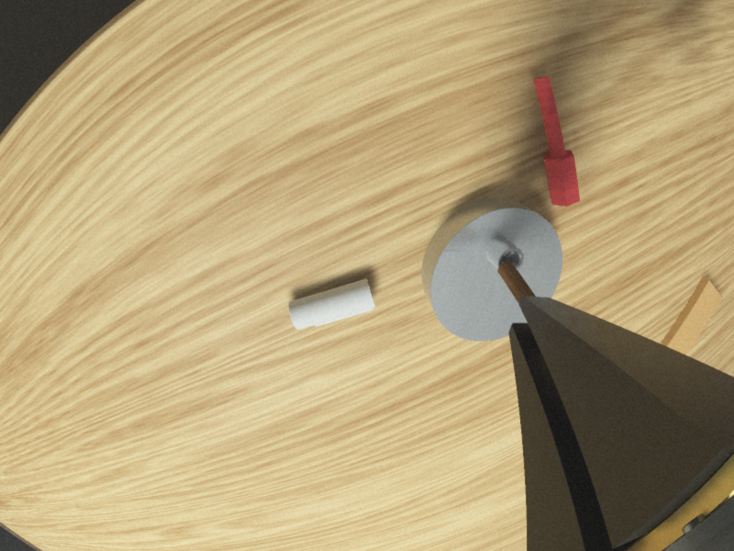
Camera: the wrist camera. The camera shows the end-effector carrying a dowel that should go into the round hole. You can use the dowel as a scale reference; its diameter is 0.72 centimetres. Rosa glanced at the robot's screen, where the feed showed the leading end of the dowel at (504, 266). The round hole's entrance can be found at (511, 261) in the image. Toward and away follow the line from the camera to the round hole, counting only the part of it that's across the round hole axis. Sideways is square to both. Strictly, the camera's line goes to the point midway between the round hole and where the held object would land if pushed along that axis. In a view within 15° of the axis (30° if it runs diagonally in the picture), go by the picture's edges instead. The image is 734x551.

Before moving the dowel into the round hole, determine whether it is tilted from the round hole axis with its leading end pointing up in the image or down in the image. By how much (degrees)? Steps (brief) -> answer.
Leading end at (504, 266)
10 mm back along its center line: (516, 283)
If it were straight, that would be at (515, 278)
The difference has a component of 3.7 px down in the image
At about 2.5 px/mm, that's 3.7 / 2.5 = 1.5 mm
Its rear end leans asin(1.5 / 10) = 9° that way, so its leading end points up in the image
Final answer: Up, 9°
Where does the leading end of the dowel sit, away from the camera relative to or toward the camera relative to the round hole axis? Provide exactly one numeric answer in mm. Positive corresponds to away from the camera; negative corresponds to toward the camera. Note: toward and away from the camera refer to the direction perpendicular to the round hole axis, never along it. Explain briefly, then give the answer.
Leading end at (504, 266), round hole at (511, 261)
Gap along the axis ≈ 2.9 mm
Pushed straight in, it lands at (501, 263)
Its miss has a component of 6.1 px toward the camera
Scale that way ≈ 1.83 px/mm
Offset = 6.1 / 1.83 = 3.3 mm
Final answer: -3.3
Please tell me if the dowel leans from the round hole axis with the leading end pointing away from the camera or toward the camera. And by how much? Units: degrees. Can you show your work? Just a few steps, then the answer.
If it were straight, the dowel would be seen about 39° from end-on
It's seen about 54° from end-on
Its rear end leans 54 - 39 = 15° away from the camera, so its leading end points toward the camera
Final answer: Toward, 15°
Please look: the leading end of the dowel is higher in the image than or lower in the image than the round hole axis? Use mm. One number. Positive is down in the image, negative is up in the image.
3.6
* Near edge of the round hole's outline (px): (505, 256)
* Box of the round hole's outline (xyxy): [502, 252, 520, 271]
